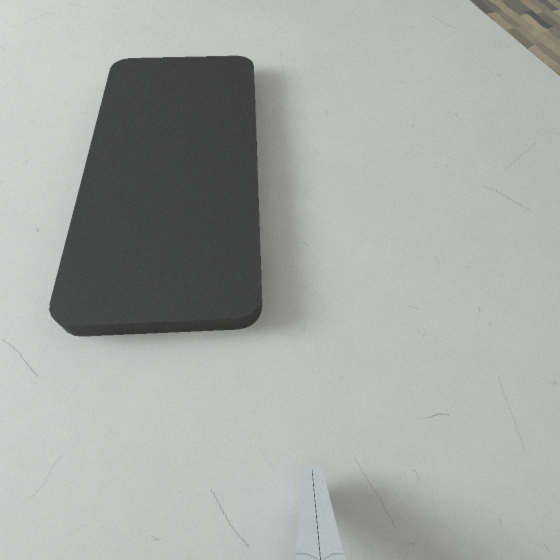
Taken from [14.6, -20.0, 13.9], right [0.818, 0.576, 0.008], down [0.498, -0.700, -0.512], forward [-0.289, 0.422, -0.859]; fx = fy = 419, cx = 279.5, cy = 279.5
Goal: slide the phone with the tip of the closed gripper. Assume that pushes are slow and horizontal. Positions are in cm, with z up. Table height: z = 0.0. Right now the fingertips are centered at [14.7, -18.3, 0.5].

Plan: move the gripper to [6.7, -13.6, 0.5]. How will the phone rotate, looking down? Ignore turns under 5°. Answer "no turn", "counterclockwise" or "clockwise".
no turn

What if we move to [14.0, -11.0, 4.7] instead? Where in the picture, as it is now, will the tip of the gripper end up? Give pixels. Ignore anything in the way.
[444, 214]
